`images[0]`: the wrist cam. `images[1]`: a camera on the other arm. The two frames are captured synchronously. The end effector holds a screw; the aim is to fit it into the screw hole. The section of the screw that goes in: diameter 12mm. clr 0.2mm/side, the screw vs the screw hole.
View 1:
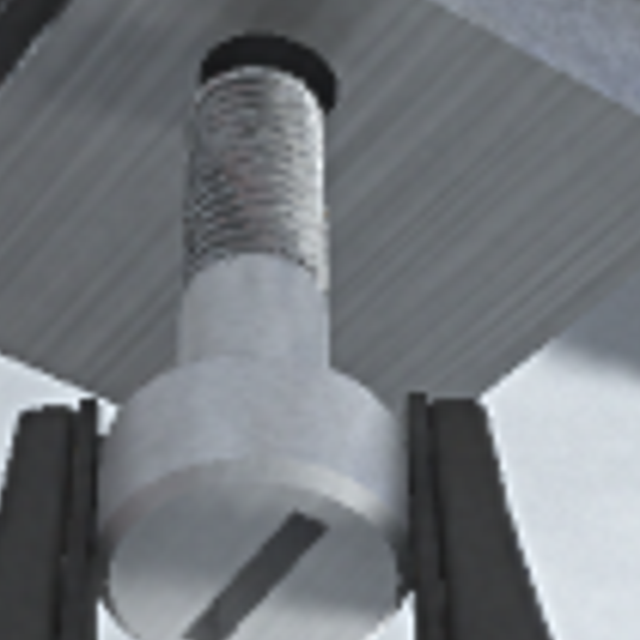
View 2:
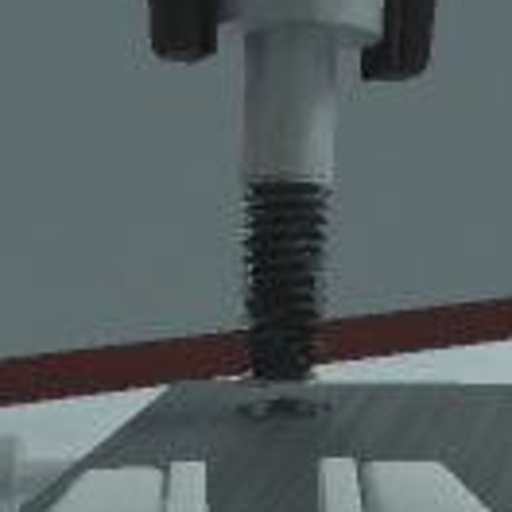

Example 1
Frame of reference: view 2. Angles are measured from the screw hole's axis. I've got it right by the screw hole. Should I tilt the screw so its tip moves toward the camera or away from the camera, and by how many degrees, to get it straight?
Tip away from the camera, 12°
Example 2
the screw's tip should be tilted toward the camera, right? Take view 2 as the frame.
no
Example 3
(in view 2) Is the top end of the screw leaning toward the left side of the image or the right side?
Right side
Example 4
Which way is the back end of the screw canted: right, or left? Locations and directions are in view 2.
It's canted right.
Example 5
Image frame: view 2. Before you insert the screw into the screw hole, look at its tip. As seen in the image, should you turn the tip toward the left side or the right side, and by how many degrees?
The right side, 3 degrees
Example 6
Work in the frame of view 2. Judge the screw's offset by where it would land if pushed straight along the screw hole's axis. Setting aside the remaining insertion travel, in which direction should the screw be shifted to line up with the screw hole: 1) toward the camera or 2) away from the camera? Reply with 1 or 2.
2
